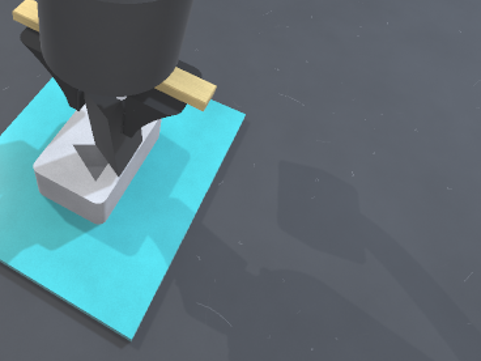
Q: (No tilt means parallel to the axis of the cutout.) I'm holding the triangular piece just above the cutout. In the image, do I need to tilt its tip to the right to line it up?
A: No
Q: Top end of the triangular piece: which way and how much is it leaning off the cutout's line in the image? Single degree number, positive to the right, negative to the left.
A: -7°
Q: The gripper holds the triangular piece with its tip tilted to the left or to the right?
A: The tip is tilted to the right.
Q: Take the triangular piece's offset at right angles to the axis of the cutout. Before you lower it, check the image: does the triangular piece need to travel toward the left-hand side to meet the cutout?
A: Yes
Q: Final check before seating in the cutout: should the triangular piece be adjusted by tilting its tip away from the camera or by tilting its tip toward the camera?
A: It should be adjusted by tilting its tip 3° away from the camera.
